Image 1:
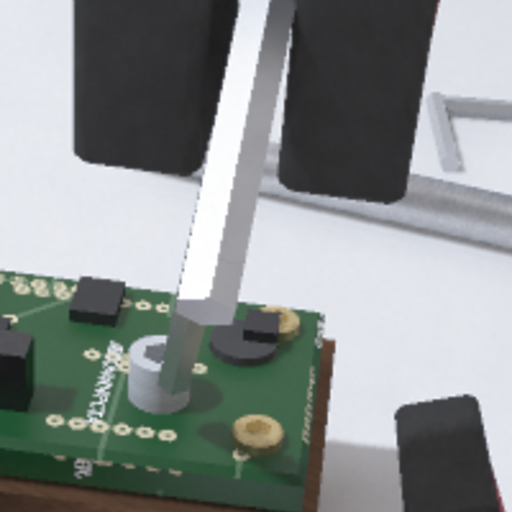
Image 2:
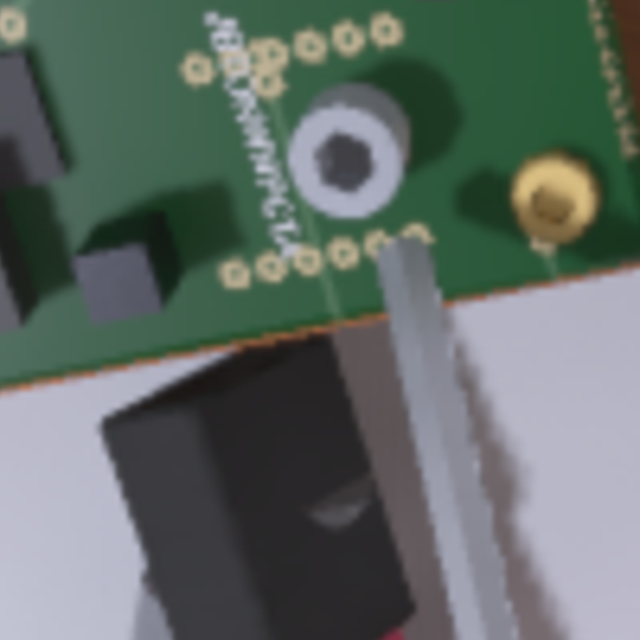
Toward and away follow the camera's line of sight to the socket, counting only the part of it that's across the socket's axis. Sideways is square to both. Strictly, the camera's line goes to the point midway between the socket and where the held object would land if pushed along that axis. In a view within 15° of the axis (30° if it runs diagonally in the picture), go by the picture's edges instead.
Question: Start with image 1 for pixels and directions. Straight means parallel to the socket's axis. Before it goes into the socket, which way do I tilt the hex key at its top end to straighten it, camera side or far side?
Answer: Far side
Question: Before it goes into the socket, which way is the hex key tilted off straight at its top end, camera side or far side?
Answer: Camera side
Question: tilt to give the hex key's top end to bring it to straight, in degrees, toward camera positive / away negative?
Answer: -32°
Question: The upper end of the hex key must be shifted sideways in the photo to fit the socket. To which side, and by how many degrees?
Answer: Left, 4°
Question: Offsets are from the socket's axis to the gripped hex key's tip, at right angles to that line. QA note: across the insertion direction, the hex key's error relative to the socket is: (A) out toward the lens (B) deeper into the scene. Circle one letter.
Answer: A
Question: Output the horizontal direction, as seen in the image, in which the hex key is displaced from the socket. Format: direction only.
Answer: right
